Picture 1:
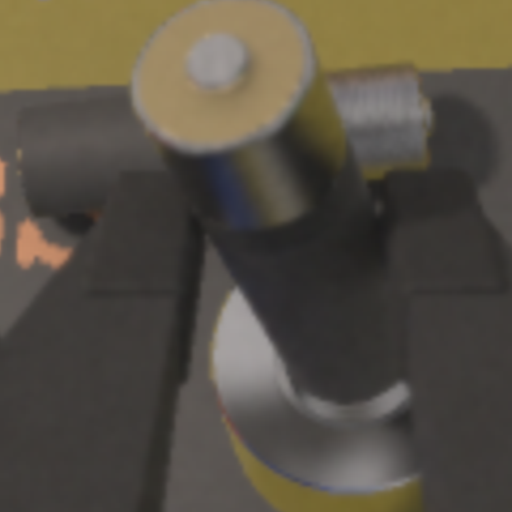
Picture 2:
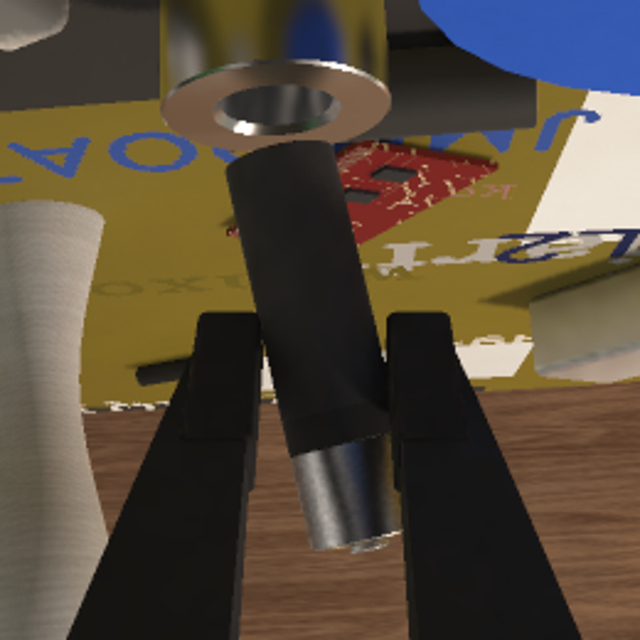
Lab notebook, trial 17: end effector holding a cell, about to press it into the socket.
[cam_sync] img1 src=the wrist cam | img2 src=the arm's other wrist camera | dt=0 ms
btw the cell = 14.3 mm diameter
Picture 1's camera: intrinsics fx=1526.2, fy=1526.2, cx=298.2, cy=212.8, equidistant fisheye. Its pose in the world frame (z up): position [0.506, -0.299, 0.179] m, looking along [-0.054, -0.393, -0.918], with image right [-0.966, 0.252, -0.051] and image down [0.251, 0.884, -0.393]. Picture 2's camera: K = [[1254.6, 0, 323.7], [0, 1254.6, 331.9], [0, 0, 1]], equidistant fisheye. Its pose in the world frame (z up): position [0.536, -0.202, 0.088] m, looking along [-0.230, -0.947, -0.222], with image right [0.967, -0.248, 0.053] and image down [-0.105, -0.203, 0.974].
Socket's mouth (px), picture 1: [352, 353]
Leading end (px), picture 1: [351, 341]
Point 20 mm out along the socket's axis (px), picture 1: [348, 288]
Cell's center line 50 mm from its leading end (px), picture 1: [219, 68]
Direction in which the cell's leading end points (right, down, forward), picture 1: [0.22, 0.48, 0.85]
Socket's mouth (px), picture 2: [276, 111]
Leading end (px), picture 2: [278, 156]
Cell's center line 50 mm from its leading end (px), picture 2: [367, 539]
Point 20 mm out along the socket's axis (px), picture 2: [282, 257]
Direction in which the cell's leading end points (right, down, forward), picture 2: [-0.23, -0.97, 0.11]
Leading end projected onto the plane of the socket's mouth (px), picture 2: [276, 108]
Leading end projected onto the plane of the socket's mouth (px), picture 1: [352, 361]
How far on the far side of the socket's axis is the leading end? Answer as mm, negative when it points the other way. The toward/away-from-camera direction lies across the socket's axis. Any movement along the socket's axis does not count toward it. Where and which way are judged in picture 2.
-0.9
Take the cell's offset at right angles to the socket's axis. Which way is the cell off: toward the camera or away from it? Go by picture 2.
Toward the camera, 0.9 mm.
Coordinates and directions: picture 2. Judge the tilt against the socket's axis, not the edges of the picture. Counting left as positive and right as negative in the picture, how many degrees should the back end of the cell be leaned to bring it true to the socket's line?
10°
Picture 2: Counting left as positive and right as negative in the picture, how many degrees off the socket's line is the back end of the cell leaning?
-10°
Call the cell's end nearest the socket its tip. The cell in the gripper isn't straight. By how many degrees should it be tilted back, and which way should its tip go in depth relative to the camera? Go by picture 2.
6°, tip away from the camera
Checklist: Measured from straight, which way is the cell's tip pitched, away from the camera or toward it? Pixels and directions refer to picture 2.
The tip is pitched 6° toward the camera.
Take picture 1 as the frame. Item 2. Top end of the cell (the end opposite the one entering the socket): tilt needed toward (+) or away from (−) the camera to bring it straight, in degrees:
7°
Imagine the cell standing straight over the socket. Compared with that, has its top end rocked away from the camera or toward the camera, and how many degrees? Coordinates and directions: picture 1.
Away from the camera, 7 degrees.
